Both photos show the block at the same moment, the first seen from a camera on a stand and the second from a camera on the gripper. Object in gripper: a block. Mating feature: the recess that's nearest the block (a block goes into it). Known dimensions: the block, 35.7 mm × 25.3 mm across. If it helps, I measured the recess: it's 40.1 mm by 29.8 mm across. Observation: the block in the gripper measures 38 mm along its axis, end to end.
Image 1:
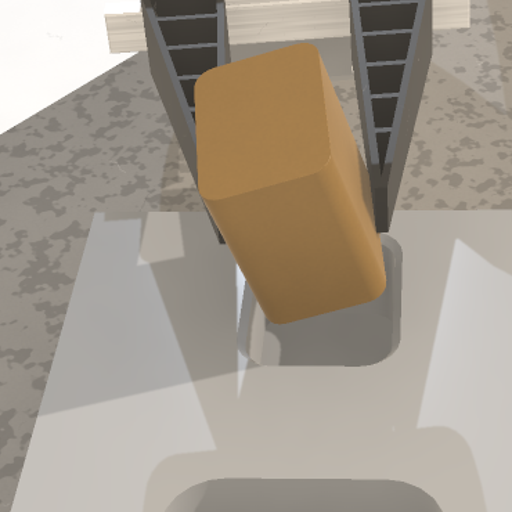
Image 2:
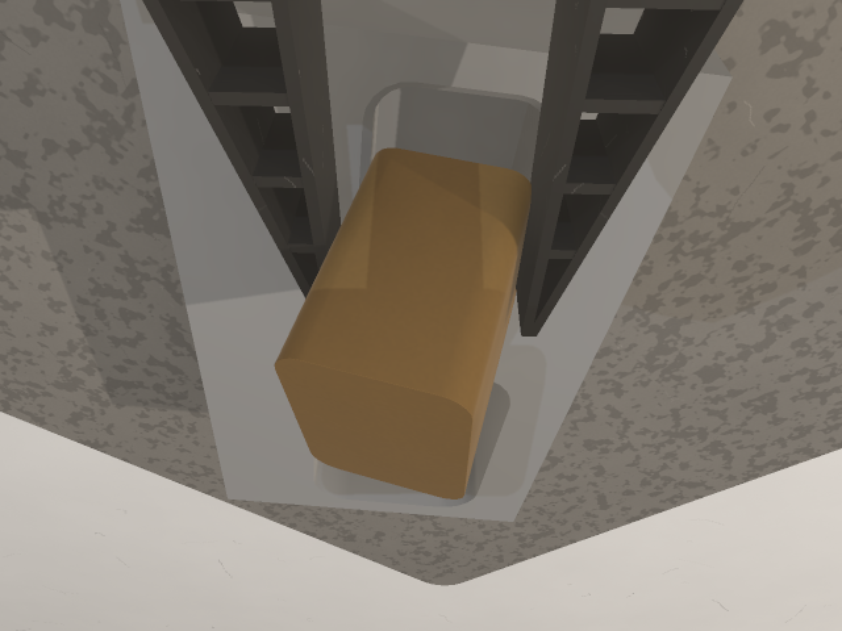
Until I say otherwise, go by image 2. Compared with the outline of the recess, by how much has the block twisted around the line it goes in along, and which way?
Anticlockwise, 6°.
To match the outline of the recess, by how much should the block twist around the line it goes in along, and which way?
Clockwise, 6°.
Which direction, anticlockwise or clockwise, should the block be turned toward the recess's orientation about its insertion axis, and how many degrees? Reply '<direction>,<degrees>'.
clockwise,6
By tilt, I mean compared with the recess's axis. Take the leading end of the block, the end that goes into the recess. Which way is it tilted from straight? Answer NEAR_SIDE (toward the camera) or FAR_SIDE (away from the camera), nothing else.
NEAR_SIDE
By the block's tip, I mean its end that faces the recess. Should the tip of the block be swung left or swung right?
It should be swung left.
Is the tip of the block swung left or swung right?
It's swung right.
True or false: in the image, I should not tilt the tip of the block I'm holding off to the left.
False
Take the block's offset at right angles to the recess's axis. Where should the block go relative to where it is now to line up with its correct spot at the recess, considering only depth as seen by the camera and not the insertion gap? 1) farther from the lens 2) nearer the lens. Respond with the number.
1
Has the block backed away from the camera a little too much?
No
